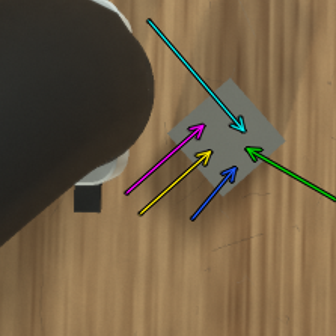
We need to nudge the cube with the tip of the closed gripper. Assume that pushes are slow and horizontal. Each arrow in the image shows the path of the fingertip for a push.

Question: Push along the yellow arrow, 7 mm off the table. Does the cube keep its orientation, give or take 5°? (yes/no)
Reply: yes
